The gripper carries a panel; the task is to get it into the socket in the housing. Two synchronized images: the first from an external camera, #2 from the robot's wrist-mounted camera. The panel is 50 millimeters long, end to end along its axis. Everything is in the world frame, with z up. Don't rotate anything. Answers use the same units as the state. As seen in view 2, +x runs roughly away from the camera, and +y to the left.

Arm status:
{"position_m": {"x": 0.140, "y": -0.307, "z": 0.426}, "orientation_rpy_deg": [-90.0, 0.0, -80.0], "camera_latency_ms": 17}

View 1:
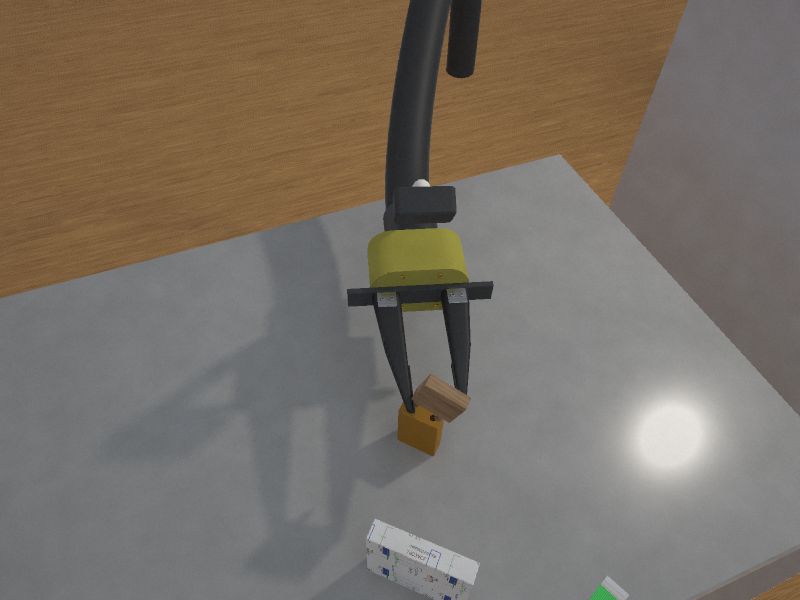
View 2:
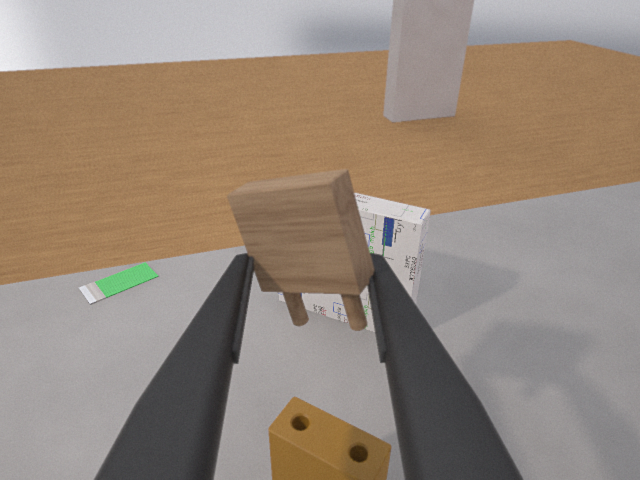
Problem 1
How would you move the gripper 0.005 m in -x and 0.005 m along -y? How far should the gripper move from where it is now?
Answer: {"x": -0.005, "y": -0.005, "z": 0.000}
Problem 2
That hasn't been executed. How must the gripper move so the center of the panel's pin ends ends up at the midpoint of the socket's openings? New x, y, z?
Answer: {"x": 0.122, "y": -0.310, "z": 0.393}
